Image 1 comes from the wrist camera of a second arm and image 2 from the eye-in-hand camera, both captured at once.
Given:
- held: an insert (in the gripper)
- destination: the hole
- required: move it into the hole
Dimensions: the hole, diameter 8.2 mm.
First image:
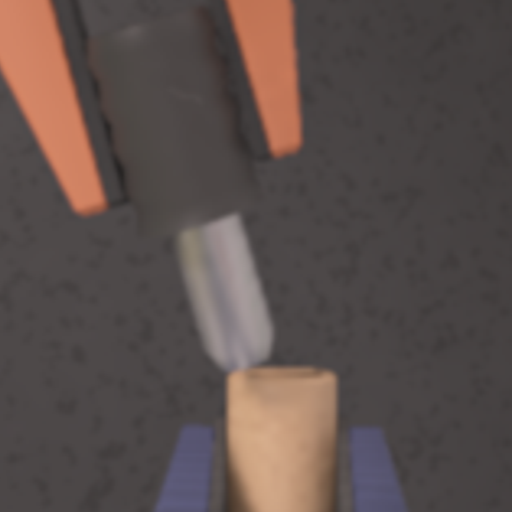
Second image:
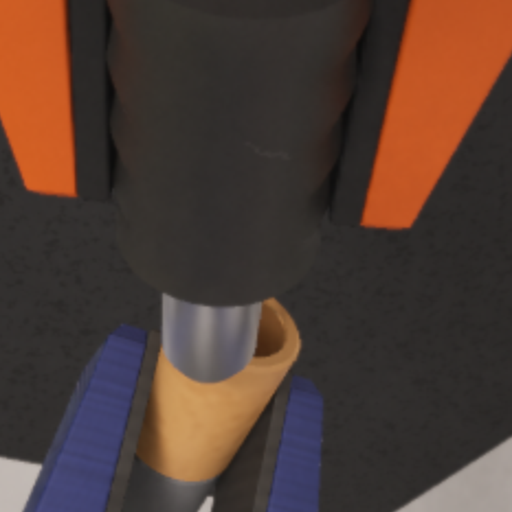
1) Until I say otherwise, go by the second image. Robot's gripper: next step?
Tilt the insert's back end 13° to the right and 16° away from the viewer, pivoting on its tip. Shift the insert 1.0 mm to the right and 8.8 mm away from the viewer. Then guide it straight in.
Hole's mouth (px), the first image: [282, 373]
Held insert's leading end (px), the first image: [246, 361]
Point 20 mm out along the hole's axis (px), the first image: [283, 180]
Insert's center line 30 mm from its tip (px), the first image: [160, 72]
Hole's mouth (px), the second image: [242, 320]
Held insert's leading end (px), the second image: [207, 358]
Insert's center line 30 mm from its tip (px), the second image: [235, 34]
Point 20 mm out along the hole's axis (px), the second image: [345, 134]
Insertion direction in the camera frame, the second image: [-0.38, 0.65, 0.66]
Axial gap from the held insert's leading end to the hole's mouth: 2.0 mm
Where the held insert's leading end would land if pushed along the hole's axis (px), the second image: [198, 375]
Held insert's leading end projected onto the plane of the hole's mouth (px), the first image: [245, 382]
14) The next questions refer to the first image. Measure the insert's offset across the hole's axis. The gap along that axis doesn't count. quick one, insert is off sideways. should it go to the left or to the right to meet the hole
to the right
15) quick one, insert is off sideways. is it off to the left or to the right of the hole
to the left
